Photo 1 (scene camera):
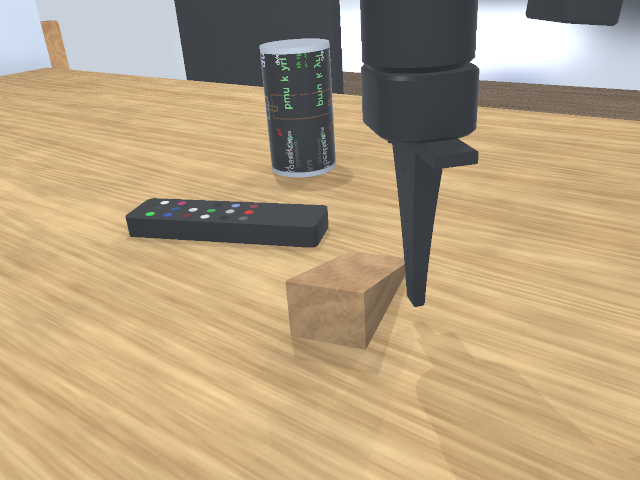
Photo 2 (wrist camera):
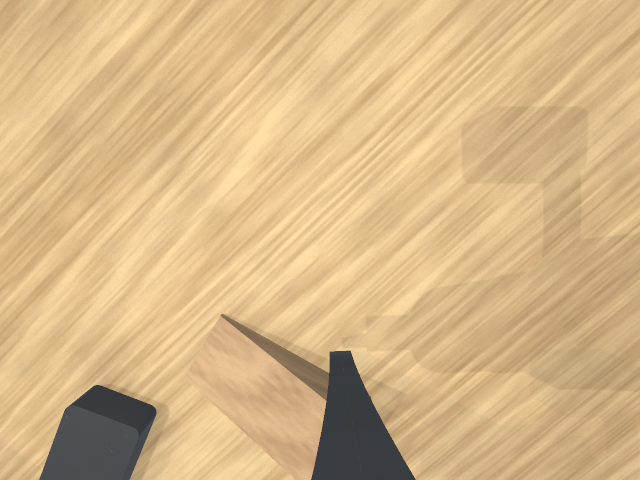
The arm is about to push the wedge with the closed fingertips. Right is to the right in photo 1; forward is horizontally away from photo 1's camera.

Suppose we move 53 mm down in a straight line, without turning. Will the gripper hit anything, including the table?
Yes.
